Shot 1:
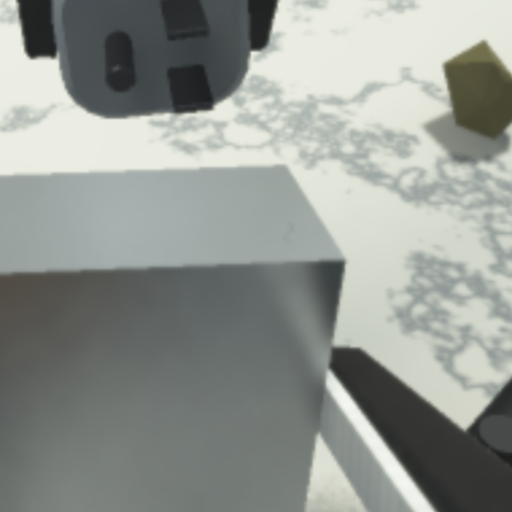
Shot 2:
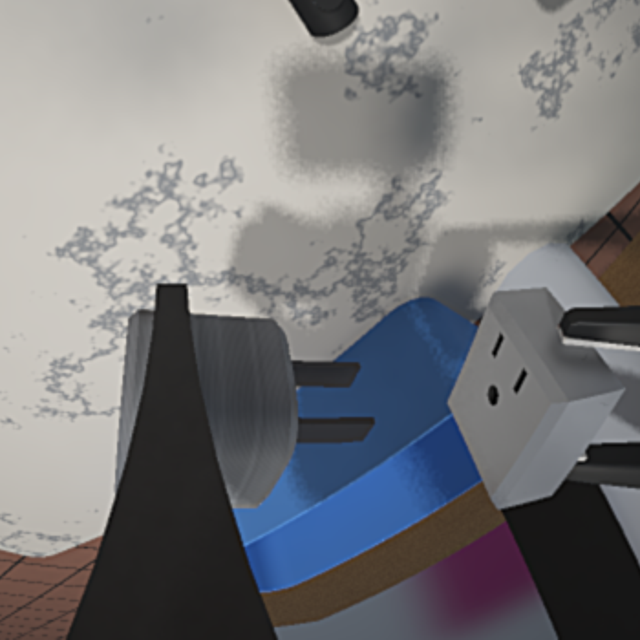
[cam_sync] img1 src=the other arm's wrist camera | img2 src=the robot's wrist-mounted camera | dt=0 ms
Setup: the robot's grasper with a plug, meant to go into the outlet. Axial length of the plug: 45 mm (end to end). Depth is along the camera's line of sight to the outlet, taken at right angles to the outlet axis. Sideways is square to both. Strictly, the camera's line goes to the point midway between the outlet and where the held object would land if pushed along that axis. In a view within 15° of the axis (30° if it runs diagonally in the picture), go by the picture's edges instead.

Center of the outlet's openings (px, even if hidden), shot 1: (158, 311)
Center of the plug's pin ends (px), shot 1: (158, 76)
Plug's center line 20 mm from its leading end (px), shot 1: (151, 32)
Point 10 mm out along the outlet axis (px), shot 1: (144, 263)
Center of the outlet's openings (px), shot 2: (501, 378)
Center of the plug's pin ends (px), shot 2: (353, 416)
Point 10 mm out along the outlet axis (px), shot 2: (467, 383)
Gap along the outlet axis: 43.6 mm
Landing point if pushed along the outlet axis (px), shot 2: (533, 392)
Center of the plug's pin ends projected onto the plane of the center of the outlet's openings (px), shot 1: (224, 224)

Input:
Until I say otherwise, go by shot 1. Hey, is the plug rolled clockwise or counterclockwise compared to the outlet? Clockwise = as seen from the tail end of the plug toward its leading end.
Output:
Clockwise

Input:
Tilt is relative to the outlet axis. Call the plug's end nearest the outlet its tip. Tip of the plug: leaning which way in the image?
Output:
Left

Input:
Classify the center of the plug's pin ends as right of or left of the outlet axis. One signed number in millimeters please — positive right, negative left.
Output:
10.6

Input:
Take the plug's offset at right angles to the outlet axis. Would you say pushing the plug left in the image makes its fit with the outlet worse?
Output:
No

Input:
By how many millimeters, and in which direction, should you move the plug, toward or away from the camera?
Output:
8.8 mm away from the camera

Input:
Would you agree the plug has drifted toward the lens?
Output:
Yes

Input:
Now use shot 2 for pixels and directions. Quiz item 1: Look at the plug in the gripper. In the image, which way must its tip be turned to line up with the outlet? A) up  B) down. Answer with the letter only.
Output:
A
